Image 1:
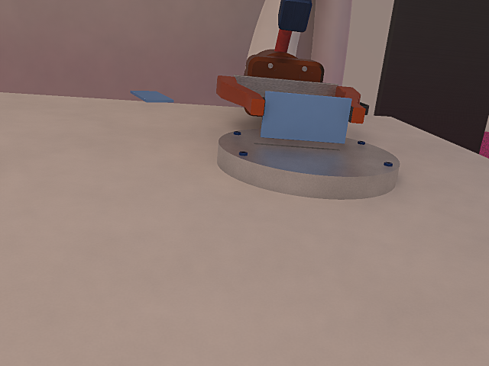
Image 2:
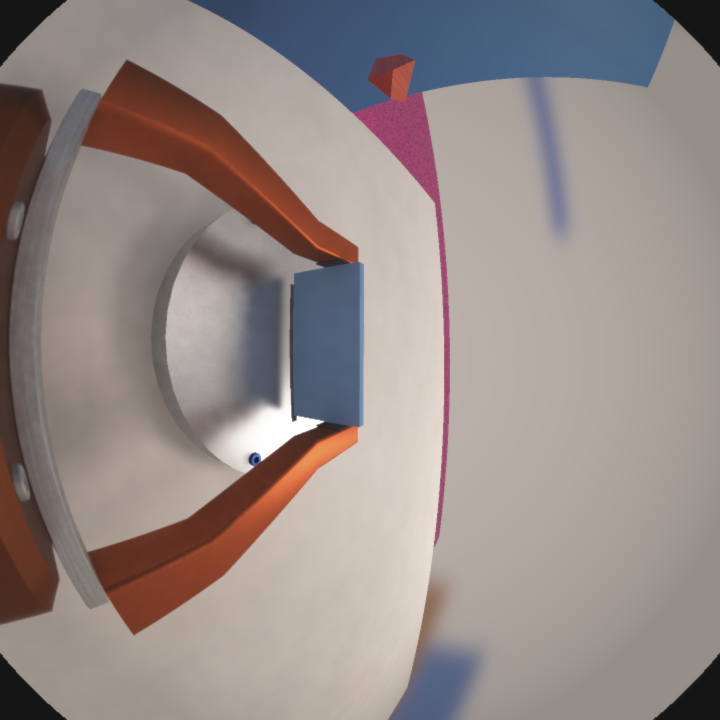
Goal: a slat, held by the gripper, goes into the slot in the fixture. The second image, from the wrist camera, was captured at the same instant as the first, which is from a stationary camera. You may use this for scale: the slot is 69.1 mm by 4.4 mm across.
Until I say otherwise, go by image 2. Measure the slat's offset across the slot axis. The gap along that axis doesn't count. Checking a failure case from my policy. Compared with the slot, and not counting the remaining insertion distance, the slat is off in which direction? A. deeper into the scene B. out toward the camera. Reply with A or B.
B
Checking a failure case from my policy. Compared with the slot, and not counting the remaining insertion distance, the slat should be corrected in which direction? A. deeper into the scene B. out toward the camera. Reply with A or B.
A
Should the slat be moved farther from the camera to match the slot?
Yes
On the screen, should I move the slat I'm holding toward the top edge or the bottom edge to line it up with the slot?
bottom
